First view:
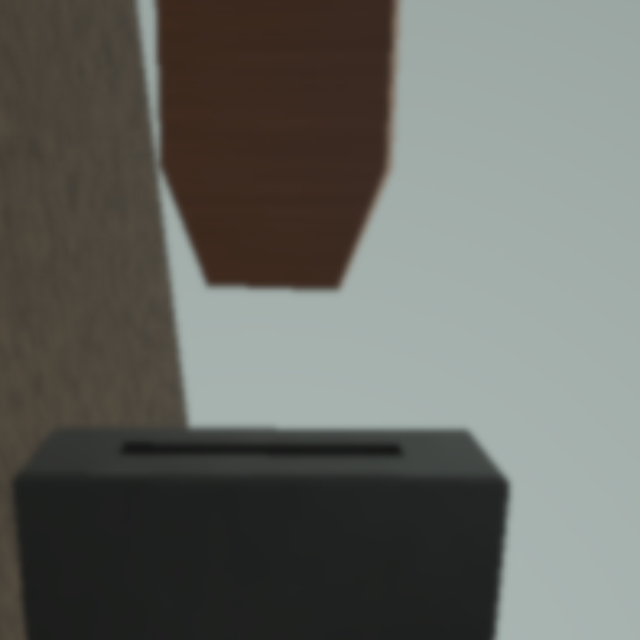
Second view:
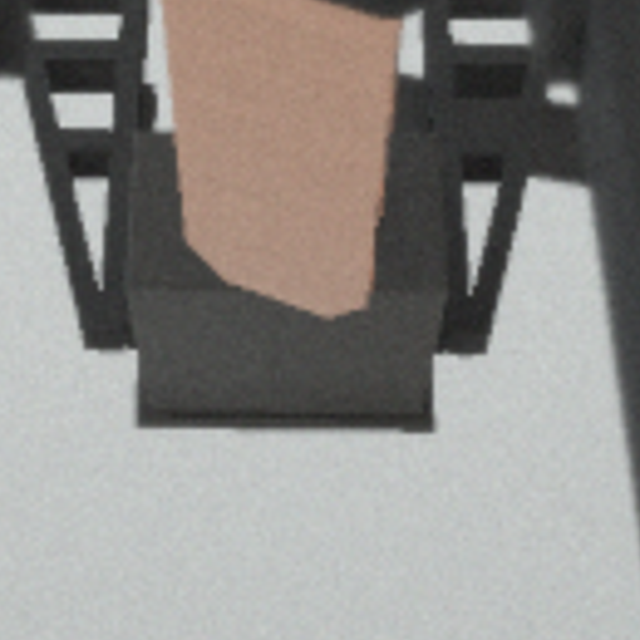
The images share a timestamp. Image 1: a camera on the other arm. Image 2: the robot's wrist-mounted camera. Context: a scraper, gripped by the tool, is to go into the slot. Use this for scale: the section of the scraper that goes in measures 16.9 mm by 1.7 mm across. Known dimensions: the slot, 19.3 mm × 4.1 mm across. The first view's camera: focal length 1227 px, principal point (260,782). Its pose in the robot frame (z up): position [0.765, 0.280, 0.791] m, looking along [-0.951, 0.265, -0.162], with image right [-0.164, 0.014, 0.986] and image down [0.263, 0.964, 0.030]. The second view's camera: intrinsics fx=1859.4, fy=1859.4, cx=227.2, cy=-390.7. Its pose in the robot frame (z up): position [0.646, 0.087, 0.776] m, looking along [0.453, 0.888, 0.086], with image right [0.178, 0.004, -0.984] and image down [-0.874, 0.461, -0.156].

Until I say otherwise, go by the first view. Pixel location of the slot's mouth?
(261,449)
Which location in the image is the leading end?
(272,288)
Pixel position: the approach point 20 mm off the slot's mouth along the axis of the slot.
(263,118)
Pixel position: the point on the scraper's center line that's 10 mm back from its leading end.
(274,135)
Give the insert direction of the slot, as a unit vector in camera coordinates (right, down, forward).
[0.00, 0.89, 0.45]
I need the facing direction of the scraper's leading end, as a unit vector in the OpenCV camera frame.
[0.00, 0.89, 0.45]
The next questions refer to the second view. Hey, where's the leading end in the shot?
(278,295)
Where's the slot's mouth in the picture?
(286,207)
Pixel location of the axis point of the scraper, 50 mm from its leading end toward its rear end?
(278,58)
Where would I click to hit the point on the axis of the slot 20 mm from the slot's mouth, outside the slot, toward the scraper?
(286,125)
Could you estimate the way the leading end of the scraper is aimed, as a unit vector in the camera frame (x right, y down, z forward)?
[0.02, 0.63, 0.78]
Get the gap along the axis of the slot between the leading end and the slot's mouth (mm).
9.3 mm
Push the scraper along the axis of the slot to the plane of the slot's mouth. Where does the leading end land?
(277,327)
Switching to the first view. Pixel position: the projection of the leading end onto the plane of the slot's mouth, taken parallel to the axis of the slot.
(271,417)
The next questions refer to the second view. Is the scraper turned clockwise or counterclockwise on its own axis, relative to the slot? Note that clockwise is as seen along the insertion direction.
clockwise
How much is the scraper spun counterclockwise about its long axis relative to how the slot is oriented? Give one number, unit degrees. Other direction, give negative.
-19
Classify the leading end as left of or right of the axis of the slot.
left
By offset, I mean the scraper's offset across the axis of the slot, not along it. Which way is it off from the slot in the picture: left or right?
Left
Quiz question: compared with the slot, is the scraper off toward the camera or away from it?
Toward it
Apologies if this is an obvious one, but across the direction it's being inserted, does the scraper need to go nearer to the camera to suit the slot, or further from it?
further
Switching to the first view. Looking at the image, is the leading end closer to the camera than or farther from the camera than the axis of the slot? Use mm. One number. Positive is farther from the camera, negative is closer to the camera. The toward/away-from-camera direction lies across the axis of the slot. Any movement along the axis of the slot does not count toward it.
11.8
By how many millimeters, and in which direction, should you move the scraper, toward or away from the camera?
11.8 mm toward the camera
